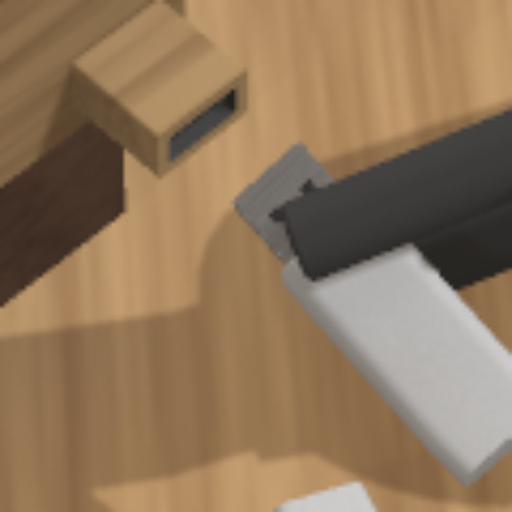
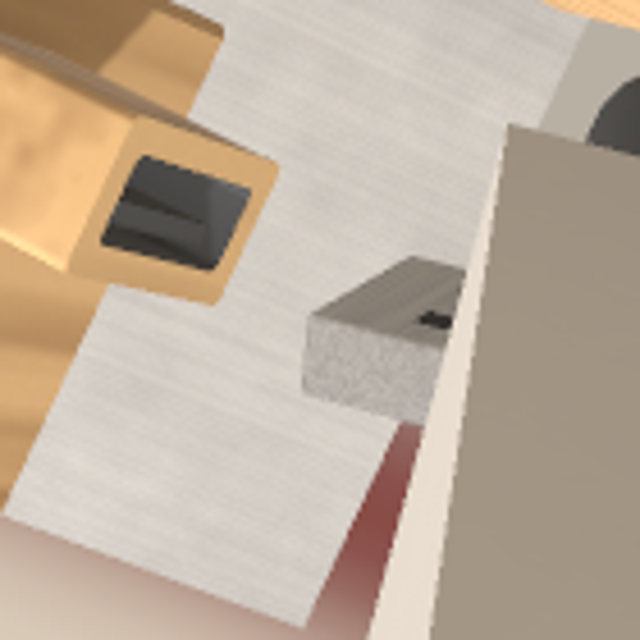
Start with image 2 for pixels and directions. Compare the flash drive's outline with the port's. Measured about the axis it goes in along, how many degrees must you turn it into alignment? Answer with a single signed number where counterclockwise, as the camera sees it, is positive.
-21 degrees
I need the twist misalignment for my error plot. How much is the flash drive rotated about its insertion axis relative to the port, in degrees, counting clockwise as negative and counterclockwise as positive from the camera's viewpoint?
21°
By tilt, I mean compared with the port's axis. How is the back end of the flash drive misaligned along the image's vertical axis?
Tilted up
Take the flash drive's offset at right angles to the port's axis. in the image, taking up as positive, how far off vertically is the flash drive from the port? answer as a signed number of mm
-0.7 mm
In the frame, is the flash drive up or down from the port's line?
It's down from the line in the frame.
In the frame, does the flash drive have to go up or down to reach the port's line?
It has to go up in the frame.
